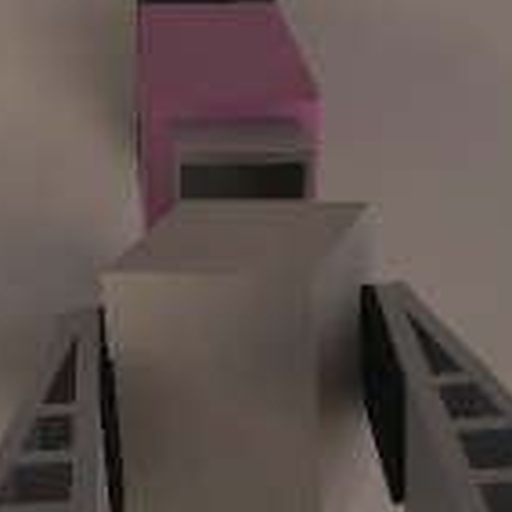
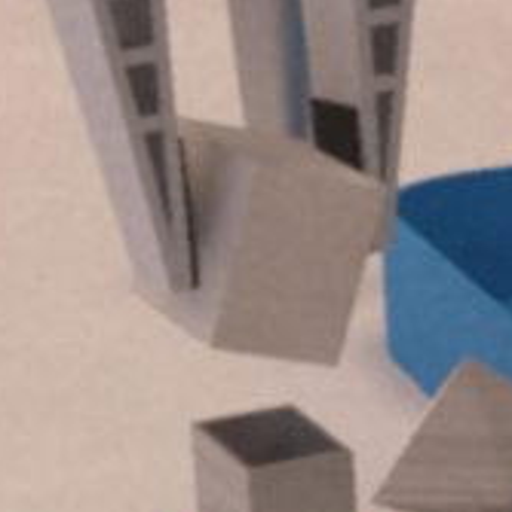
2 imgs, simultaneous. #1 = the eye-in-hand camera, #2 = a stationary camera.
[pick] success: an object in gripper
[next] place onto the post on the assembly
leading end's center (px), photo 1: (282, 326)
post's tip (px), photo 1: (241, 251)
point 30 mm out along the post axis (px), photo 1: (262, 346)
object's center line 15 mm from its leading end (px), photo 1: (244, 375)
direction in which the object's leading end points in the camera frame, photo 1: [0.34, -0.34, 0.88]
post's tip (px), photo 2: (270, 436)
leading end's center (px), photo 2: (232, 330)
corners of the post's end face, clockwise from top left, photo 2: (189, 422), (292, 402), (353, 451), (247, 472)
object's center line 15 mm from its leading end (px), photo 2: (259, 227)
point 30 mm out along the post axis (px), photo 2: (255, 231)
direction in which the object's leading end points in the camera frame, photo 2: [-0.26, 0.94, 0.22]
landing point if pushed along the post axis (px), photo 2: (239, 433)
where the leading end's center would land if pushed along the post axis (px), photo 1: (270, 279)

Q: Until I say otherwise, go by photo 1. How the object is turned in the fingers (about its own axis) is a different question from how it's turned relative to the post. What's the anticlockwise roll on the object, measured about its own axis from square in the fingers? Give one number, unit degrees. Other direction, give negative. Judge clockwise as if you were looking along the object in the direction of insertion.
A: 0

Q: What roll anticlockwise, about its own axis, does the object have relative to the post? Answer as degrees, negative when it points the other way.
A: 4

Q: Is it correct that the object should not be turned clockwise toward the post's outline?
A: No

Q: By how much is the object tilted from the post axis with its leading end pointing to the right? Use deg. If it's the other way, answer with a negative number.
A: 19

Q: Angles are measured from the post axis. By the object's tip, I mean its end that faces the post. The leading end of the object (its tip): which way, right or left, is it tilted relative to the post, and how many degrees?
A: Right, 19°

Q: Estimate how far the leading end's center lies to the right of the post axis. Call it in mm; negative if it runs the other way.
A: 2.4

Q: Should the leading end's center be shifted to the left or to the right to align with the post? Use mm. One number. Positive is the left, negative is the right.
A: 2.4

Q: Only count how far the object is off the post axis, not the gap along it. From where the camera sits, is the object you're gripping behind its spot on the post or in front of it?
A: Behind

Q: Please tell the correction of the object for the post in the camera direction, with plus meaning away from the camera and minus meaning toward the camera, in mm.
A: -4.0 mm

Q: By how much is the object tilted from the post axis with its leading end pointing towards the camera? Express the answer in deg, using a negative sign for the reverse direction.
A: -5

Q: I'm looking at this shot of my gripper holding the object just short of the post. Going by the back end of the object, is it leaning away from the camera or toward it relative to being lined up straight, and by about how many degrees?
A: Toward the camera, 5°
